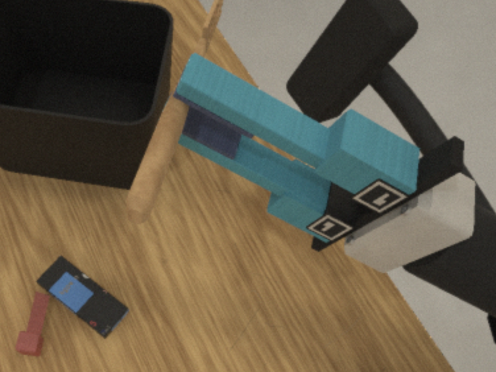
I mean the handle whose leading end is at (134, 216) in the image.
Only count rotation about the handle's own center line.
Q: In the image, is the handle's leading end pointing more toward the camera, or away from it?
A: Toward
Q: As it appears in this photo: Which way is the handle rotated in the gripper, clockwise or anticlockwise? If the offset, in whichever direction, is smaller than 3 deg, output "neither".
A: Anticlockwise
